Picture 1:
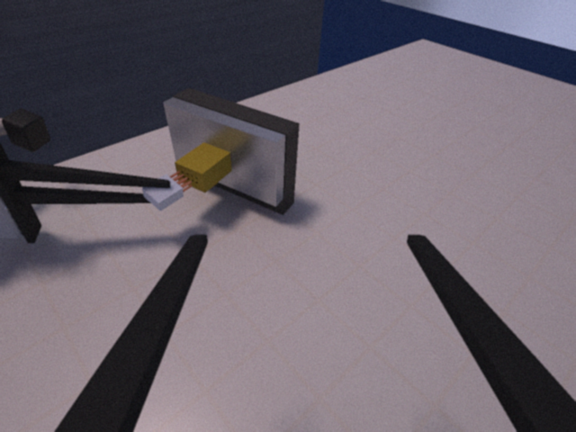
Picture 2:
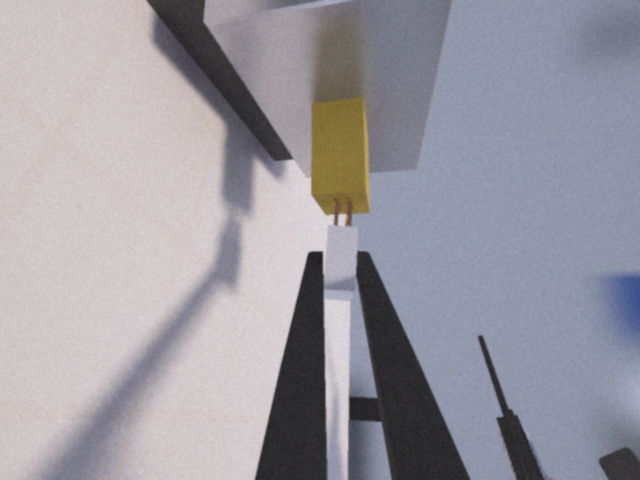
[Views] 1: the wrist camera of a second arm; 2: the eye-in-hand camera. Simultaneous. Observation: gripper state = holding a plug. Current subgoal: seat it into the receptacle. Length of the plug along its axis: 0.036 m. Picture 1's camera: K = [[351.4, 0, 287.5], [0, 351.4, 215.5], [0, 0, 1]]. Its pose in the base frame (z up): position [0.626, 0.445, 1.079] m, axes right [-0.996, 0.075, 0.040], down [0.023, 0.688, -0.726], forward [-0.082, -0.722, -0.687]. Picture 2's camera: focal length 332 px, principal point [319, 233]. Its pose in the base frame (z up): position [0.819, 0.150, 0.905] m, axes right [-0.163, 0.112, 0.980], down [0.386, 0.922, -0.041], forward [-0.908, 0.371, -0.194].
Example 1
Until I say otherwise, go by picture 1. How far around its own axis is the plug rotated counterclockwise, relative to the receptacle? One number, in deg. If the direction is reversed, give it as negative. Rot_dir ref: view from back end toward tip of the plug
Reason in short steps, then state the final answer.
Across its tip, its midline runs from [179, 173] to [192, 184]
Matched to the receptacle, that would run from [179, 174] to [191, 182]
So it's rolled about 11° clockwise
So: -11
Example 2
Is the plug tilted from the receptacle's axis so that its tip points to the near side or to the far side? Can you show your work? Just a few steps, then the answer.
Tip at [185, 178]
30 mm back along its center line: [156, 196]
If it were straight, that would be at [160, 197]
The difference has a component of 2.6 px to the far side
At about 0.57 px/mm, that's 2.6 / 0.57 = 4.6 mm
Its back end leans asin(4.6 / 30) = 9° that way, so its tip points to the near side
So: Near side
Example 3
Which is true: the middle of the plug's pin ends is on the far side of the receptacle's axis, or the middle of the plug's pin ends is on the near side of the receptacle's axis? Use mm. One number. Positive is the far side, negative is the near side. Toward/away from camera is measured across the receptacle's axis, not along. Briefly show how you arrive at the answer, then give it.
Picture 1: tip at [185, 178], receptacle at [189, 177]
Picture 2: tip at [342, 209], receptacle at [343, 204]
Let g be the gap along the axis, d the offset away from picture 1's camera, and s the offset downward in picture 1
s ≈ -1.6 mm
In picture 1 it looks 3.3 mm out along the axis: 0.84 g + 0.54 d = 3.3
In picture 2 it looks 2.1 mm out along the axis: 0.96 g - 0.18 d + 0.23 s = 2.1
Solving: g = 2.9 mm, d = 1.6 mm
So: 1.6
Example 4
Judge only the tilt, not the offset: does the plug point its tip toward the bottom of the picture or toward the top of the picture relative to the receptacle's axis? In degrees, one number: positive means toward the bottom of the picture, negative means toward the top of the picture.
5
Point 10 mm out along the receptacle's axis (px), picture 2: [343, 227]
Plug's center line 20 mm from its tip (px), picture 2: [339, 255]
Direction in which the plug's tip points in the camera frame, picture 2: [0.08, -0.93, 0.35]
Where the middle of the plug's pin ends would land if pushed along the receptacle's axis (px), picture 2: [342, 203]
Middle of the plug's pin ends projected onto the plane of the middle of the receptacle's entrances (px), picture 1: [187, 176]
